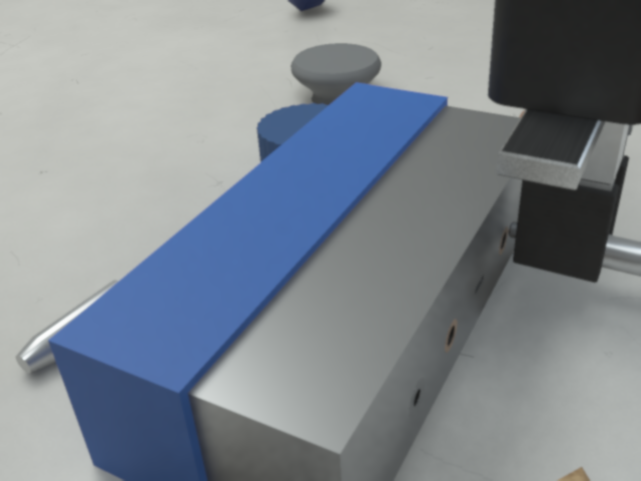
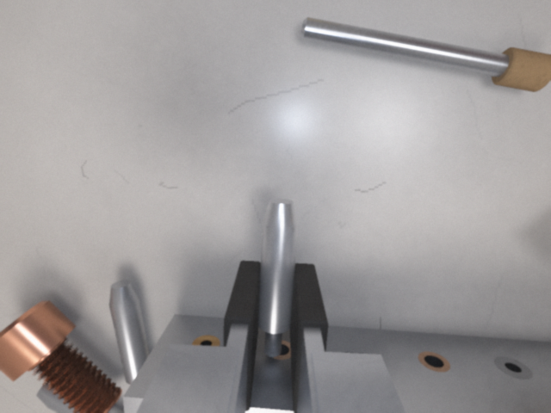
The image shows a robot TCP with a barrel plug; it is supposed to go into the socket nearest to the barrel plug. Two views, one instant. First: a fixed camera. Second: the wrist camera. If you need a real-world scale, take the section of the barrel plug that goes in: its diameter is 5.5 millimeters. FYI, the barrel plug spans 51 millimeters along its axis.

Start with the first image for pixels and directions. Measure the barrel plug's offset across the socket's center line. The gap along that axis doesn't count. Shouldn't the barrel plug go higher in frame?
No
